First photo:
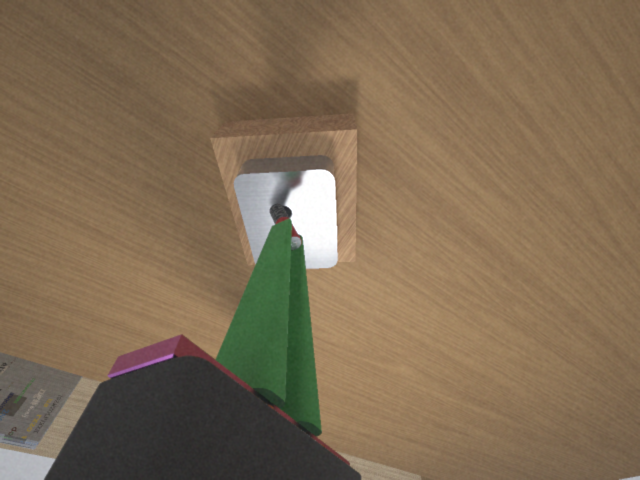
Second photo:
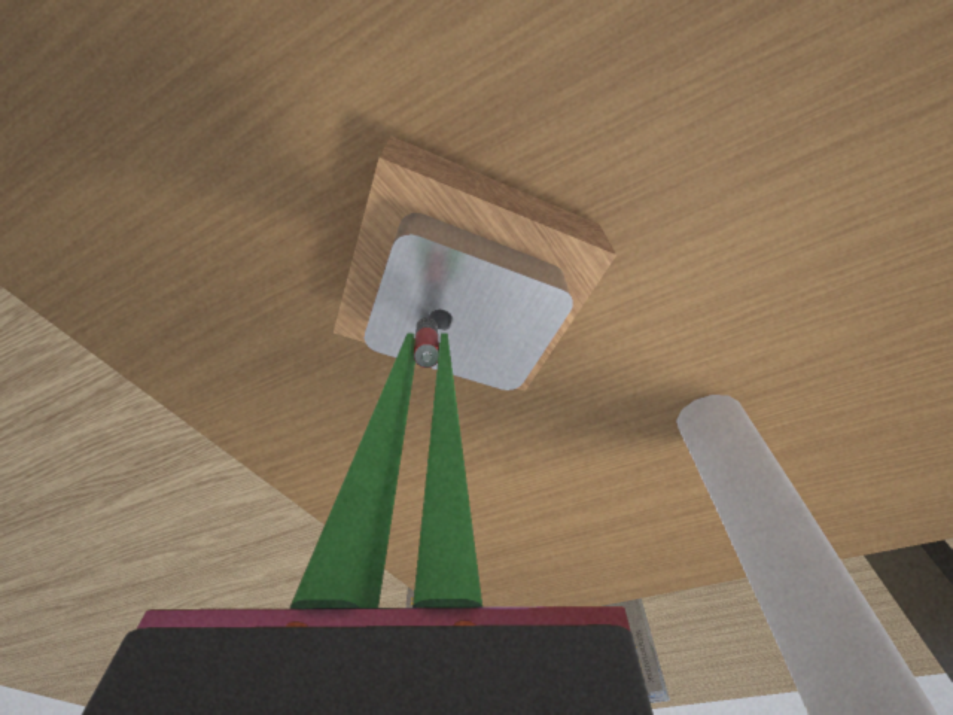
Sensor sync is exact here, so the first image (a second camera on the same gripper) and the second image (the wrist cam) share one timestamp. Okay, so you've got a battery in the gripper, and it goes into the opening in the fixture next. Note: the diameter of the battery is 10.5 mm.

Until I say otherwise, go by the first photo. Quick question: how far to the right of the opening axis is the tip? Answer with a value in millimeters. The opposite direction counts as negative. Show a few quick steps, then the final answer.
Tip at (276, 210), opening at (283, 213)
Gap along the axis ≈ 3.8 mm
Pushed straight in, it lands at (277, 207)
Its miss has a component of 7.6 px left
Scale that way ≈ 1.39 px/mm
Offset = 7.6 / 1.39 = 5.5 mm
Answer: -5.5

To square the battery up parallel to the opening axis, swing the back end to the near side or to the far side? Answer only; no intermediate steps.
far side

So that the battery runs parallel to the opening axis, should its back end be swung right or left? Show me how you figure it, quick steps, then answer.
Tip at (276, 210)
30 mm back along its center line: (287, 231)
If it were straight, that would be at (270, 236)
The difference has a component of 15.8 px right
At about 1.59 px/mm, that's 15.8 / 1.59 = 9.9 mm
Its back end leans asin(9.9 / 30) = 19° that way, so its tip points left
Answer: left

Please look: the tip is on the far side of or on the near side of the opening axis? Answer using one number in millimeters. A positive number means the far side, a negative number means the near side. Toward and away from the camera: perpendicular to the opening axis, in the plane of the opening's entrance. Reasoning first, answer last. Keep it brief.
The first photo: tip at (276, 210), opening at (283, 213)
The second photo: tip at (426, 327), opening at (440, 320)
Let g be the gap along the axis, d the offset away from the first photo's camera, and s the offset to the right in the first photo
s ≈ -5.5 mm
In the first photo it looks -1.0 mm out along the axis: 0.56 g + 0.83 d + 0.02 s = -1.0
In the second photo it looks -6.1 mm across the axis (right is positive): 0.83 d + 0.56 s = -6.1
Solving: g = 3.8 mm, d = -3.6 mm
Answer: -3.6
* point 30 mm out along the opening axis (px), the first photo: (278, 238)
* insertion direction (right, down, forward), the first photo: [0.02, -0.62, 0.78]
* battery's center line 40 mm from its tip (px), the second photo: (426, 352)
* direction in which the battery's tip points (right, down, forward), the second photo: [-0.10, -0.31, 0.94]
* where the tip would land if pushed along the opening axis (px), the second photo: (427, 323)
